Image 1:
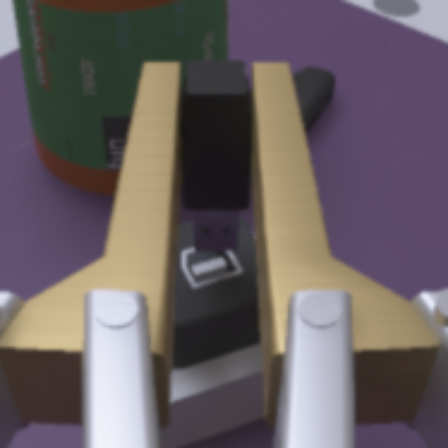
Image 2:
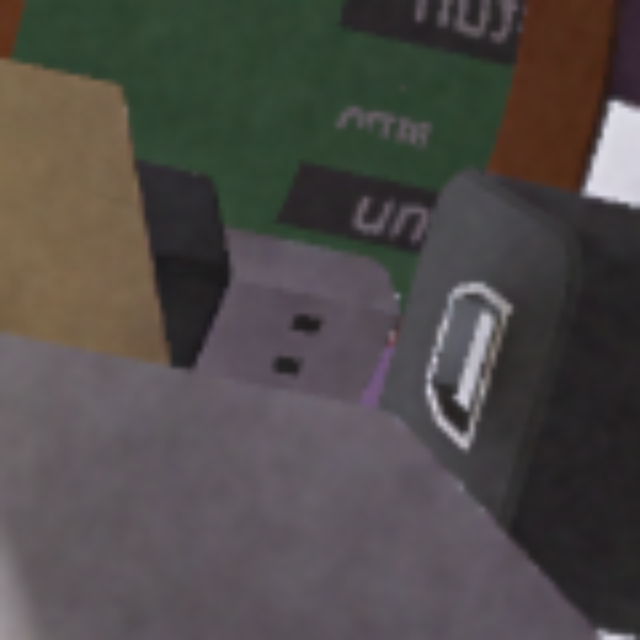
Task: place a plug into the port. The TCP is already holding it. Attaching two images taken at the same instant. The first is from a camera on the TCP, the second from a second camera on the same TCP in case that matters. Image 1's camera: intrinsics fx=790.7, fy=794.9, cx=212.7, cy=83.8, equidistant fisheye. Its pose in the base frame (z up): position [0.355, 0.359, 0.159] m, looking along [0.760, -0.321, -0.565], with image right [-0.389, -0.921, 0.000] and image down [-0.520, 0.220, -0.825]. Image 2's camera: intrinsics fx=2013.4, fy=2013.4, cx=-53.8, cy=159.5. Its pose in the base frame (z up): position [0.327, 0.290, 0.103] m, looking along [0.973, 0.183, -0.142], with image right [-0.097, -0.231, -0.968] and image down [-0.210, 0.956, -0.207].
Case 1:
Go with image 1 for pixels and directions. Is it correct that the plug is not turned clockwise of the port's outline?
No
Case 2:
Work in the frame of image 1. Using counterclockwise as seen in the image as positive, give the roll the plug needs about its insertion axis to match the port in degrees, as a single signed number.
22.9
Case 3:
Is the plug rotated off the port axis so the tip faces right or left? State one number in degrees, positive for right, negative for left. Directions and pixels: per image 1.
0.0
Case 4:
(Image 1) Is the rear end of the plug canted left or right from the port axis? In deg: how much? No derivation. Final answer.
0.0°
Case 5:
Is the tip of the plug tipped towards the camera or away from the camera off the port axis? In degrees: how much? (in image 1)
0.0°
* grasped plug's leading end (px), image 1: (216, 238)
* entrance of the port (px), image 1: (208, 263)
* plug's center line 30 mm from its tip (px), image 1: (216, 106)
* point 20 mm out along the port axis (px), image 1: (208, 184)
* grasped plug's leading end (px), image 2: (371, 325)
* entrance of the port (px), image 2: (463, 357)
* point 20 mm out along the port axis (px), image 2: (177, 297)
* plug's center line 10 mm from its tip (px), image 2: (225, 295)
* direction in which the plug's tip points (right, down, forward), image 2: [0.97, 0.21, 0.14]
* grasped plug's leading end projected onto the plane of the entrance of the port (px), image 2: (473, 347)
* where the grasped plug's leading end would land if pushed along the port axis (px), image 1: (215, 265)
